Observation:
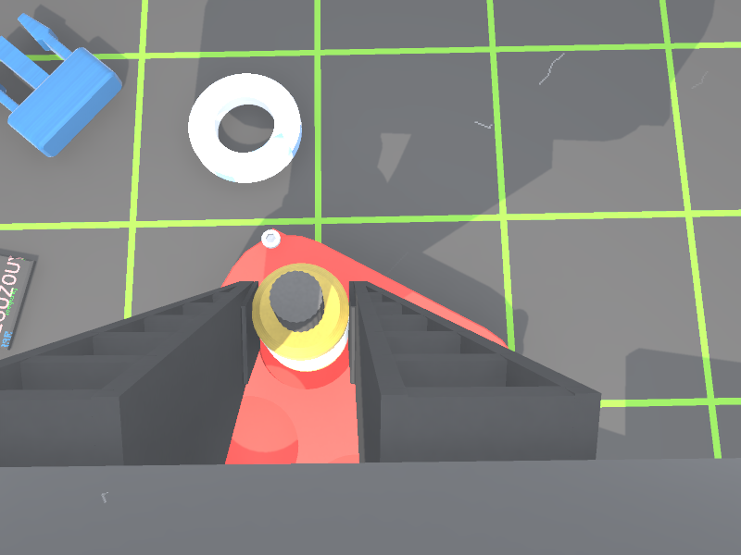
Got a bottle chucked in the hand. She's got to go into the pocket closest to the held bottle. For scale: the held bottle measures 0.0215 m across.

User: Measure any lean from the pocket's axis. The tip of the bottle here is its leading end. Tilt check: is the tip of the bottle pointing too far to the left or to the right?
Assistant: left
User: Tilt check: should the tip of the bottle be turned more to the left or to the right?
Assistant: right
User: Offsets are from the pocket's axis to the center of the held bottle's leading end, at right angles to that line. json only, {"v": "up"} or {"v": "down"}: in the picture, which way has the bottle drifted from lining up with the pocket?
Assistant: {"v": "up"}
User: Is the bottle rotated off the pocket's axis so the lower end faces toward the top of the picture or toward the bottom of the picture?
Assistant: down
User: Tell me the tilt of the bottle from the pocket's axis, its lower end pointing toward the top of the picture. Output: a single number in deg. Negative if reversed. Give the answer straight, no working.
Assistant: -2
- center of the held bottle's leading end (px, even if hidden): (307, 331)
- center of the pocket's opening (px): (307, 339)
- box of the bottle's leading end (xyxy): [274, 298, 340, 364]
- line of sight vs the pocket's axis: 9 deg
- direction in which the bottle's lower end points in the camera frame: [-0.03, 0.24, 0.97]
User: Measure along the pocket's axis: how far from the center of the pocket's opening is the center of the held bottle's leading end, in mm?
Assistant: Can't tell exactly from nearly end-on: probably 0 to 16 mm. A look from the side would settle it.
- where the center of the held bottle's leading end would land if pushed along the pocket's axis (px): (308, 331)
